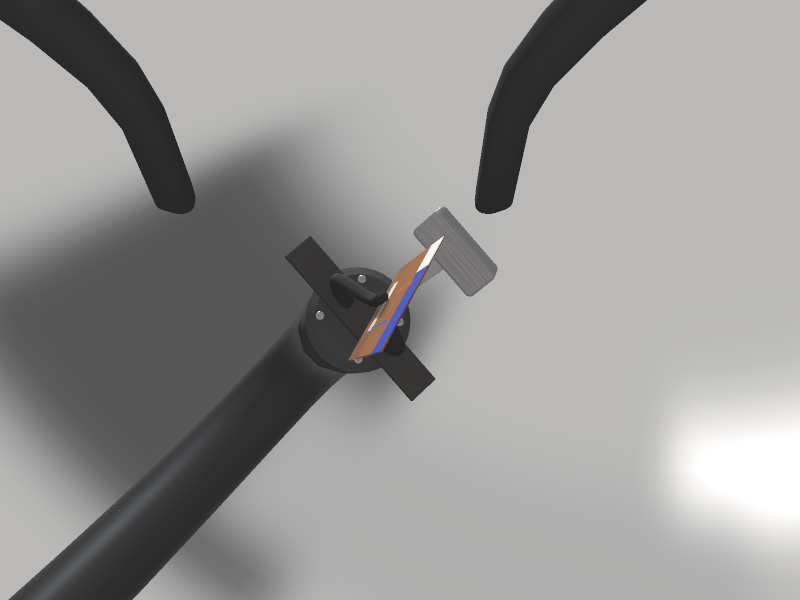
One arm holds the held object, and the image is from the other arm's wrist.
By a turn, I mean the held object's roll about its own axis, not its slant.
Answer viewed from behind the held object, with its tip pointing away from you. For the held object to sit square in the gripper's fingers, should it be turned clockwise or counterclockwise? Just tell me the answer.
counterclockwise
